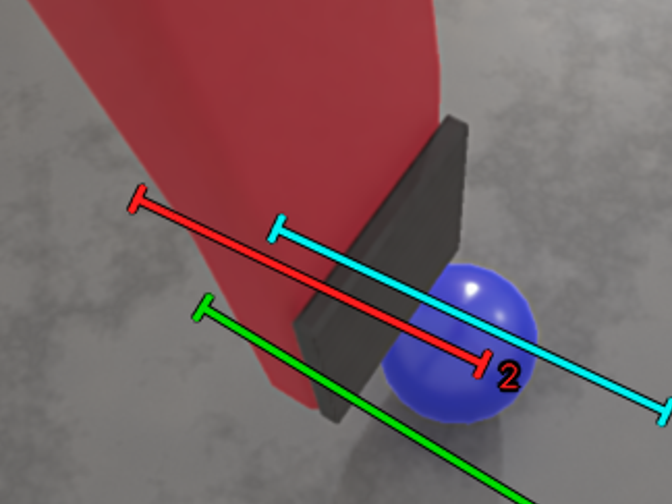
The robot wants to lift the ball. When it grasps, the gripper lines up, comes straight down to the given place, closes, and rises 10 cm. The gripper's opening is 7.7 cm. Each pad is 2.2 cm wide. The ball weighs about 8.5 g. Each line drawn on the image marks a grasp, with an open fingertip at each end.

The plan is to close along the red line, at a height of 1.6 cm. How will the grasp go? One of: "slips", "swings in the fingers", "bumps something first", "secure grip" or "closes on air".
bumps something first
